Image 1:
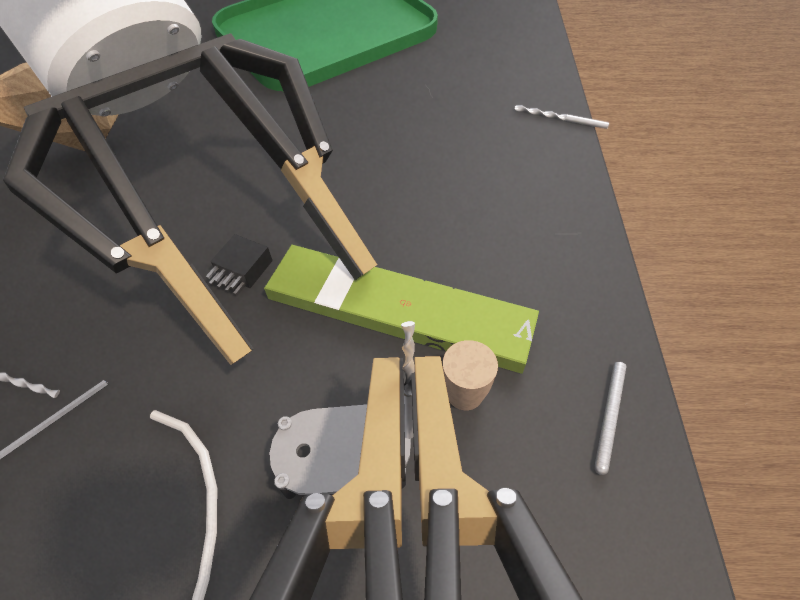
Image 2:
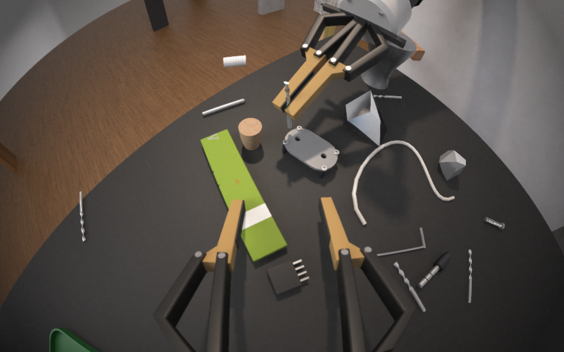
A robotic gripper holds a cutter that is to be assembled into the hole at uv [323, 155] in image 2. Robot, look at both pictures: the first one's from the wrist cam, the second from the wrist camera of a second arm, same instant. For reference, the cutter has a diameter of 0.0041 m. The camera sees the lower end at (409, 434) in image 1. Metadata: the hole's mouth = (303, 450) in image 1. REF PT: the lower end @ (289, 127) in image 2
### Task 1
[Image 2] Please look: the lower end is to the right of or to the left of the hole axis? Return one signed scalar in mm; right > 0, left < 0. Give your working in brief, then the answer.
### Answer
Lower end at (289, 127), hole at (323, 155)
Gap along the axis ≈ 8.7 mm
Pushed straight in, it lands at (289, 132)
Its miss has a component of 39.5 px left
Scale that way ≈ 1.04 px/mm
Offset = 39.5 / 1.04 = 38.0 mm
Answer: -38.0

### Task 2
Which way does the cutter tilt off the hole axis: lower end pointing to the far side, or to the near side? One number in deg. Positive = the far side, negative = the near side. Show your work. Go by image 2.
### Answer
If it were straight, the cutter would be seen about 40° from end-on
It's seen about 32° from end-on
Its top leans 40 - 32 = 8° to the near side, so its lower end points to the far side
Answer: 8

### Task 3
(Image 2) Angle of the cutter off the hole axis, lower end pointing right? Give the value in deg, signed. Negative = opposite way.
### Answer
5

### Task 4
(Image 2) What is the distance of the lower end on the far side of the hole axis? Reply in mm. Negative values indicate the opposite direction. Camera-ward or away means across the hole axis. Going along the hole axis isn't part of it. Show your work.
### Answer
Image 2: lower end at (289, 127), hole at (323, 155)
Image 1: lower end at (409, 434), hole at (303, 450)
Let g be the gap along the axis, d the offset away from image 2's camera, and s the offset to the right in image 2
s ≈ -38.0 mm
In image 2 it looks 13.7 mm out along the axis: 0.58 g + 0.81 d + 0.13 s = 13.7
In image 1 it looks -14.7 mm out along the axis: 0.38 g - 0.92 d + 0.07 s = -14.7
Solving: g = 8.8 mm, d = 16.7 mm
Answer: 16.7
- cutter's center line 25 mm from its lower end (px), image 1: (408, 395)
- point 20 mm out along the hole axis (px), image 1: (293, 431)
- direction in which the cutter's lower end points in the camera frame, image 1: [0.01, 0.71, 0.70]
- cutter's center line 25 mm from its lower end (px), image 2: (288, 111)
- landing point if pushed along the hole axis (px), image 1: (409, 442)

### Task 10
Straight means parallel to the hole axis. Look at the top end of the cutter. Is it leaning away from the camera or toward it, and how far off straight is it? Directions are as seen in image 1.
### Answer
Away from the camera, 10 degrees

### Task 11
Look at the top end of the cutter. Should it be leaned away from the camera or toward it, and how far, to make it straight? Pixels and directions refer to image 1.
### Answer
Toward the camera, 10 degrees
